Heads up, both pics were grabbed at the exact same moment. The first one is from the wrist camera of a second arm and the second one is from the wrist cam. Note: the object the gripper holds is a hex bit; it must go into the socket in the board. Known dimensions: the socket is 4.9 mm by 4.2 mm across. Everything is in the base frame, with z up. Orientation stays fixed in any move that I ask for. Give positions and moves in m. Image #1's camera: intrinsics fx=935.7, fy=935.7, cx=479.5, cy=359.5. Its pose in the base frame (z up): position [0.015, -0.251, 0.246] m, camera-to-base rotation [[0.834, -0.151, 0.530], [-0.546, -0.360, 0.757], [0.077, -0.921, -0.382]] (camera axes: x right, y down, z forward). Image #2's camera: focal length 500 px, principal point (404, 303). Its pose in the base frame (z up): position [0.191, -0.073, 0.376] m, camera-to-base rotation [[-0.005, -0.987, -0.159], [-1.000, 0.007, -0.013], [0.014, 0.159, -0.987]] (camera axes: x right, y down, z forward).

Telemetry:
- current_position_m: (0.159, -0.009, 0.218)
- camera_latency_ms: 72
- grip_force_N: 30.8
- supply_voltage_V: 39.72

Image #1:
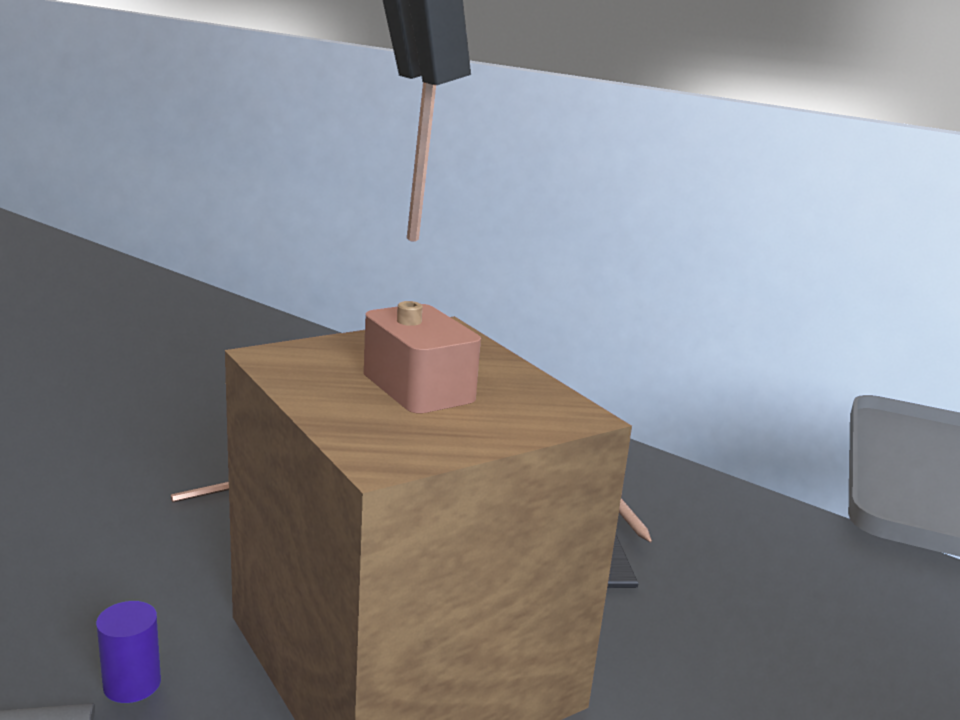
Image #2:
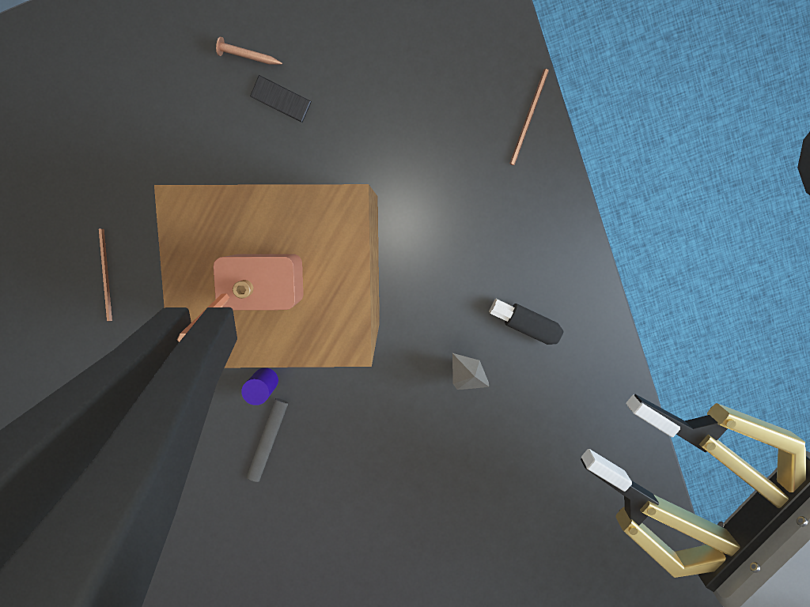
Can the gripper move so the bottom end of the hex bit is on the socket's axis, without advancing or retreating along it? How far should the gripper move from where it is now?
(0.000, 0.000, 0.000)
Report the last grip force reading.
30.8 N
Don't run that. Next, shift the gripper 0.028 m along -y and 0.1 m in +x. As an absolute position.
(0.259, -0.037, 0.218)
